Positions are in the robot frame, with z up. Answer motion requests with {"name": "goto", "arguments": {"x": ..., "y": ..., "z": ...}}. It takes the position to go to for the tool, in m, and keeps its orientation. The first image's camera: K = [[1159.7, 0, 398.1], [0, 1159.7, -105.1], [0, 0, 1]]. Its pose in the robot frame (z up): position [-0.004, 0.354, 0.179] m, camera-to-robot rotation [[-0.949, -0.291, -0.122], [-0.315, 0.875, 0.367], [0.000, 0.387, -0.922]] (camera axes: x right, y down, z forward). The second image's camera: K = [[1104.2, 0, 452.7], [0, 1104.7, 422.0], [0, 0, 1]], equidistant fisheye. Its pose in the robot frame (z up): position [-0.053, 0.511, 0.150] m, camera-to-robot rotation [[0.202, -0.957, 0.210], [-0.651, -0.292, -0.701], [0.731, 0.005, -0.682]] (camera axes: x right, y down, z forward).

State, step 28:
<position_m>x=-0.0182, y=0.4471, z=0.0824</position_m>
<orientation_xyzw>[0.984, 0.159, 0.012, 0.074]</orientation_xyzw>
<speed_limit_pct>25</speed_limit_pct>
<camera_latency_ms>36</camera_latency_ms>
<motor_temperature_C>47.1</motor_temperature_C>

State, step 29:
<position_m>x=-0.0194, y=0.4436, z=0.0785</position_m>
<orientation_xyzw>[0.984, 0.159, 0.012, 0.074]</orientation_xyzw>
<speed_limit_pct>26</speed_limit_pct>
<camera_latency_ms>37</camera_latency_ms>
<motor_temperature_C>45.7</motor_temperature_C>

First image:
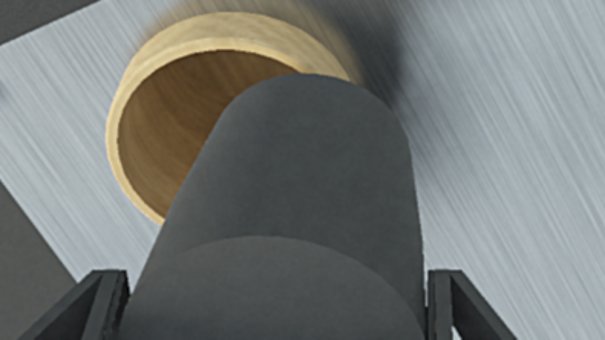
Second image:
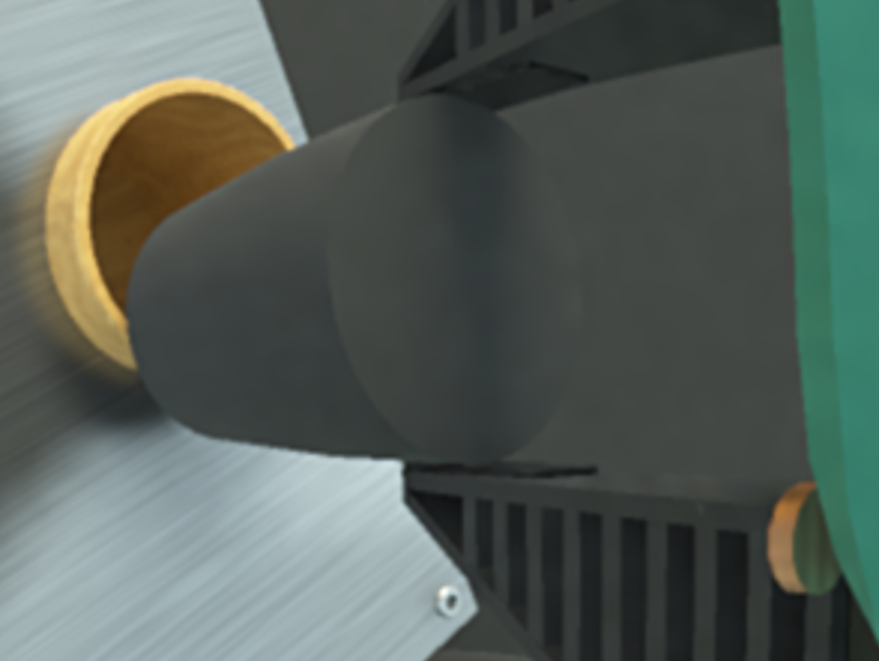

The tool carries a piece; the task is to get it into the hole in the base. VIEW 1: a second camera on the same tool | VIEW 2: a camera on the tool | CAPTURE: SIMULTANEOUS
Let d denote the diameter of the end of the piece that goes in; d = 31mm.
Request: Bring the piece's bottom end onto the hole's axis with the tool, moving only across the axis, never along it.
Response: {"name": "goto", "arguments": {"x": -0.0091, "y": 0.4477, "z": 0.0785}}
